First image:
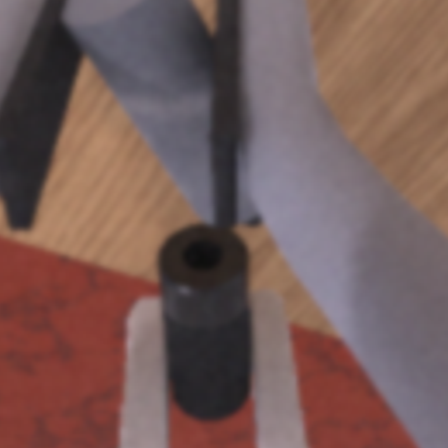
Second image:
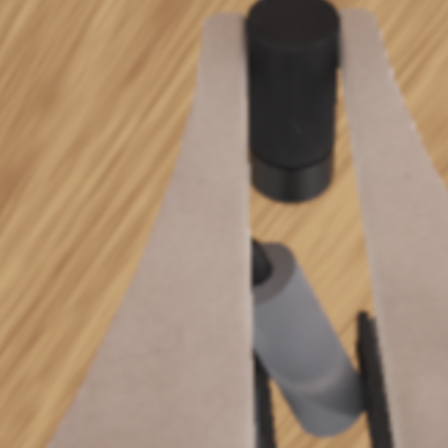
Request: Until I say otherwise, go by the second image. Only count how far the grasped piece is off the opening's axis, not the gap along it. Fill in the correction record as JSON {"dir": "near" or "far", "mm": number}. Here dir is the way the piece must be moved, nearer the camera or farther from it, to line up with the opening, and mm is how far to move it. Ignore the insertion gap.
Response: {"dir": "far", "mm": 3}

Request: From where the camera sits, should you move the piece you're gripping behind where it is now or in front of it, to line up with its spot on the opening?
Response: Behind

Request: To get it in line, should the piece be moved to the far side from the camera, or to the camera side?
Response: To the far side from the camera, 3 mm.

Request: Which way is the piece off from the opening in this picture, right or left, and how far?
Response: Left, 6 mm

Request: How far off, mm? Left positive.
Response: 6 mm

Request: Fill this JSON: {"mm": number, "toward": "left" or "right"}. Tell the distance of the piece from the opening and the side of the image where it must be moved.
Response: {"mm": 6, "toward": "right"}

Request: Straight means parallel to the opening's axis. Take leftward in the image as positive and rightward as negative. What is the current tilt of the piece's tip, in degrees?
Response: 22°

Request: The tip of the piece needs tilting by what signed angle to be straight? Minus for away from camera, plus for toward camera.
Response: +3°
